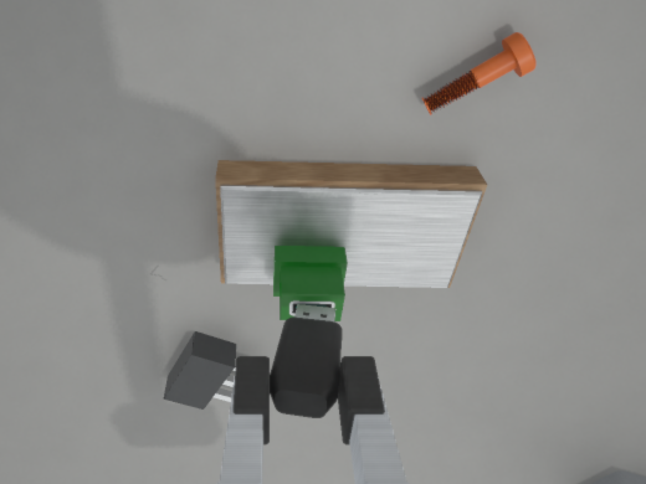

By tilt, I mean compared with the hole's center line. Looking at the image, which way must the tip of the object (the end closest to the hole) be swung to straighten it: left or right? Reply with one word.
left

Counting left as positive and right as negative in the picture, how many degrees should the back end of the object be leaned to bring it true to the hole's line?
-8°

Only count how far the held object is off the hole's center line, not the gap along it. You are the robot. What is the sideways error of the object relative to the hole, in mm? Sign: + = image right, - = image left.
+1 mm

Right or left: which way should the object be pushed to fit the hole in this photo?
It should be pushed to the left.

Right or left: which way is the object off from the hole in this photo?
It's off to the right.

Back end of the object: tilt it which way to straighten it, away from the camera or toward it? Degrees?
Away from the camera, 19°

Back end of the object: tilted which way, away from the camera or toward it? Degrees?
Toward the camera, 19°

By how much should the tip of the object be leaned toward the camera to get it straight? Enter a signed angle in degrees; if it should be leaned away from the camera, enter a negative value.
19°

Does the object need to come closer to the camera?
No.
